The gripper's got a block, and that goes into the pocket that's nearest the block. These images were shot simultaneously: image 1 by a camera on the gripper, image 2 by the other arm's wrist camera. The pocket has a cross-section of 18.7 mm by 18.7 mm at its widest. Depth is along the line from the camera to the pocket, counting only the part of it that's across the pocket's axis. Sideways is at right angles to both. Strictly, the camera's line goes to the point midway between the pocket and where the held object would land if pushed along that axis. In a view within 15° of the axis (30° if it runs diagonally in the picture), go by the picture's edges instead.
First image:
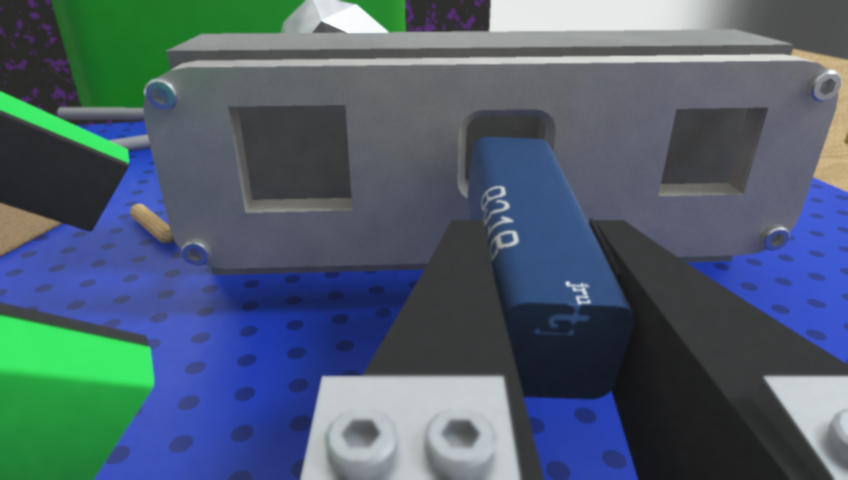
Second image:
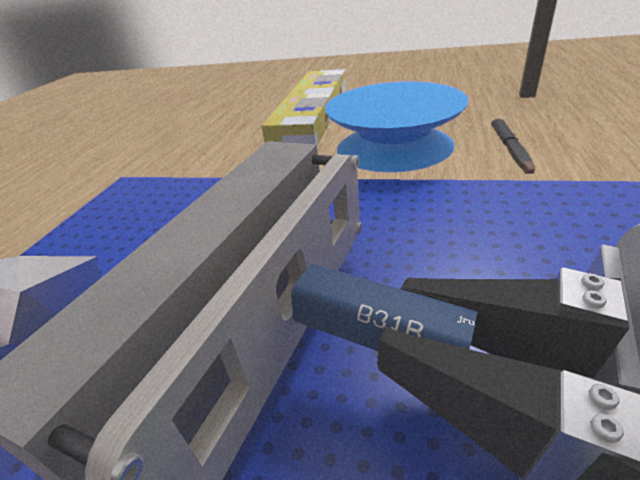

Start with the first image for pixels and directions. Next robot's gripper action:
Tilt the block's tail end 4° right and 2° towards the camera, pivoting on its tip. Roll it 3° counterclockwise, as seen from its tail end. Move the block 1 mm right and 2 mm towards the camera. Then push it straight in.

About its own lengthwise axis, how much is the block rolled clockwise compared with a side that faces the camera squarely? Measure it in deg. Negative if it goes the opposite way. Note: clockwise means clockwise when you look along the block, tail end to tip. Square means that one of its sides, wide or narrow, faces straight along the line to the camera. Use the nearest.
22

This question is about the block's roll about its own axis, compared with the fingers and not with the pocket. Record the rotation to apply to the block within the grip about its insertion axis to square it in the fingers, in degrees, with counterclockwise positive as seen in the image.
+3°

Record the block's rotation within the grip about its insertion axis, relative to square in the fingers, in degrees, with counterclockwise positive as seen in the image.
-3°

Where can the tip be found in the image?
(508, 174)

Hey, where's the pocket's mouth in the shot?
(505, 157)

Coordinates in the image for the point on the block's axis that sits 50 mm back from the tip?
(548, 308)

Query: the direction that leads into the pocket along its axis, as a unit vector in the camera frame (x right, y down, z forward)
[-0.05, -0.46, 0.88]

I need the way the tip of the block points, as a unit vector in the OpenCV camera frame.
[0.00, -0.53, 0.85]

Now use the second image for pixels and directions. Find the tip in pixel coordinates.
(303, 292)

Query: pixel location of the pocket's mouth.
(293, 284)

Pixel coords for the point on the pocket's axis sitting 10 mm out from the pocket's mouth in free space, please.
(317, 290)

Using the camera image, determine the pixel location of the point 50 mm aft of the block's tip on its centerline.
(436, 335)

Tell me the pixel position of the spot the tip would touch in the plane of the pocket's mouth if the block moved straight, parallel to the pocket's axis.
(294, 289)

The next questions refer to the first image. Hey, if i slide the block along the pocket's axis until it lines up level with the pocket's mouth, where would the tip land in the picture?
(505, 168)

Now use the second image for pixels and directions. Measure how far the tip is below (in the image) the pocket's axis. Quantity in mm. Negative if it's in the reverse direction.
2

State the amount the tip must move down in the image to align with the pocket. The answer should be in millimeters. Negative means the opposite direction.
-2

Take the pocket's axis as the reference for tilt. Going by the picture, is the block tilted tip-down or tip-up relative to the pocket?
tip-up

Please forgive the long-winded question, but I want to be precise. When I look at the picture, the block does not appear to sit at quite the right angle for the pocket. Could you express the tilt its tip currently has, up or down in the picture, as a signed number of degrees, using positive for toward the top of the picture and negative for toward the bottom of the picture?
+5°
